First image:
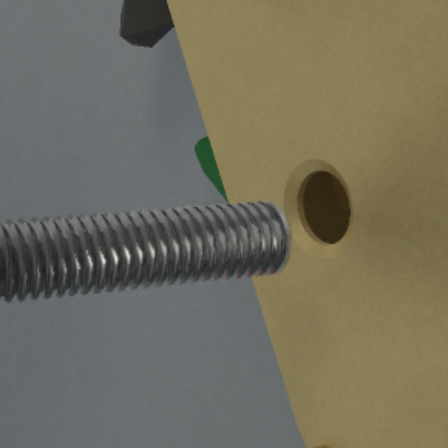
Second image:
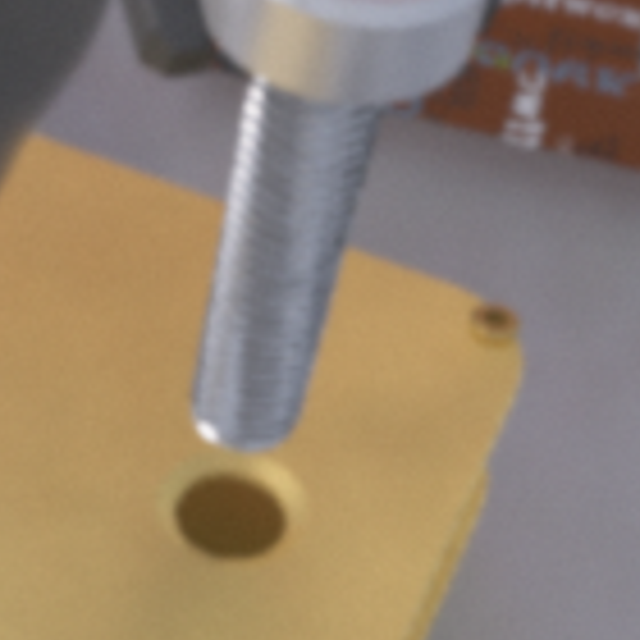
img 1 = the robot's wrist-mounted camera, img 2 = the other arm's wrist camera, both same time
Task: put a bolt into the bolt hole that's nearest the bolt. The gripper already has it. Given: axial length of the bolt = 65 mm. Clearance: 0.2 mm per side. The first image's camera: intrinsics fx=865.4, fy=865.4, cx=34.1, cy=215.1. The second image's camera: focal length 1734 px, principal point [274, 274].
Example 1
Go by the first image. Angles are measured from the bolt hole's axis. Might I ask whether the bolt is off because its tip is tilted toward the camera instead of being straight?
Yes
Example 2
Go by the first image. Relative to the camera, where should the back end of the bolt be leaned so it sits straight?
Toward the camera
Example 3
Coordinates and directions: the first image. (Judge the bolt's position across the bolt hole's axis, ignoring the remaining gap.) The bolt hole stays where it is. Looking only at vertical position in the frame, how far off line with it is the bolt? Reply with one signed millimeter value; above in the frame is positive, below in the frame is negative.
-3.4 mm
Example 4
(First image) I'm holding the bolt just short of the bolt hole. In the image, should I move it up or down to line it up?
up
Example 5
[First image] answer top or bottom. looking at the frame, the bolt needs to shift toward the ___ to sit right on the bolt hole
top
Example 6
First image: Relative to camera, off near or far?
Near
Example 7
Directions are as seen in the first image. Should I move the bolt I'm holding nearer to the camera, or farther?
I should move it farther.
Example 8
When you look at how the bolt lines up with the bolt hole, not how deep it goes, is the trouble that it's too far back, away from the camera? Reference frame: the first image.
No
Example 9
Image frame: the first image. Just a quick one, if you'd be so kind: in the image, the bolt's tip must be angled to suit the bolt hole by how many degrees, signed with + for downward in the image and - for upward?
-4°
